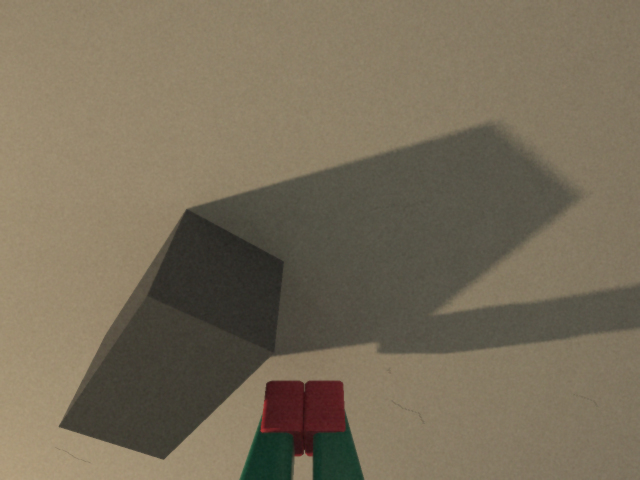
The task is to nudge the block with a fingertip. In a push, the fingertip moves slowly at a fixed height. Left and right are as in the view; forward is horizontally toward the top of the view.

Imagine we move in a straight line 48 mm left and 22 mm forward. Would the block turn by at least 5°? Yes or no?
Yes
